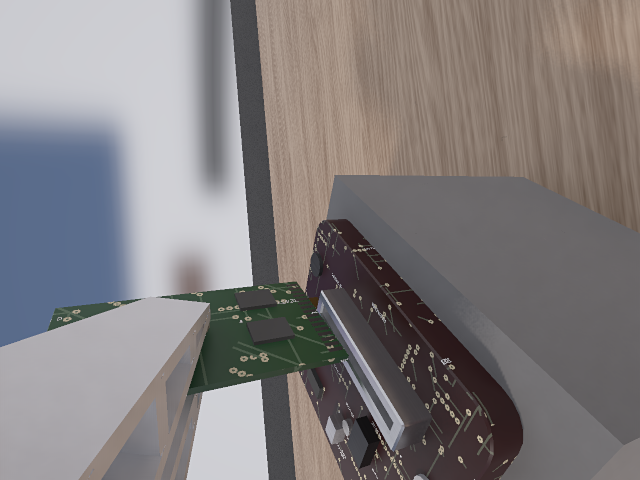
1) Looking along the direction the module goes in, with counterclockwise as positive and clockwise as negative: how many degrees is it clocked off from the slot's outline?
8°
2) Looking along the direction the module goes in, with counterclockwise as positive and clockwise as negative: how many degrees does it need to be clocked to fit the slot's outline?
-8°
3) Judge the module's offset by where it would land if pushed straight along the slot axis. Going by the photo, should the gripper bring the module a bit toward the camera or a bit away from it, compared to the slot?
A bit toward the camera, 9.5 mm.
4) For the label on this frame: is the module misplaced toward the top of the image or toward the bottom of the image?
Top
